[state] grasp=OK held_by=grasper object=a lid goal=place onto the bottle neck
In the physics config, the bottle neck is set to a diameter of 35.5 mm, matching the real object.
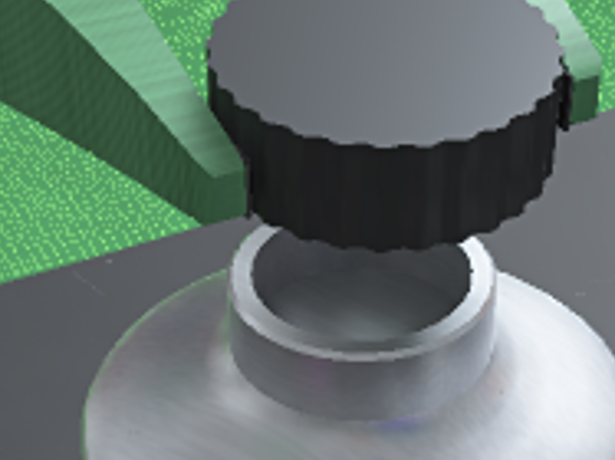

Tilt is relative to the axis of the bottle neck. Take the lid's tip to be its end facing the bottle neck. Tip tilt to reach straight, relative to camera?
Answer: 2° toward the camera.
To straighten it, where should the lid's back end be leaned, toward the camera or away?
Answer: It should be leaned away from the camera.
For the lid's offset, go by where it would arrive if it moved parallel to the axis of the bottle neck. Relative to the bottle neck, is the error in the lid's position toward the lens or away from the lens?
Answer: Toward the lens
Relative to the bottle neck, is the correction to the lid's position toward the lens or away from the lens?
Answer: Away from the lens
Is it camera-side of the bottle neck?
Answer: Yes.
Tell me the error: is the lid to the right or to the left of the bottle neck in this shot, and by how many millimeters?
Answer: To the right, 2 millimeters
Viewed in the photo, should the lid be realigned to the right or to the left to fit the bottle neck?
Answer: Left
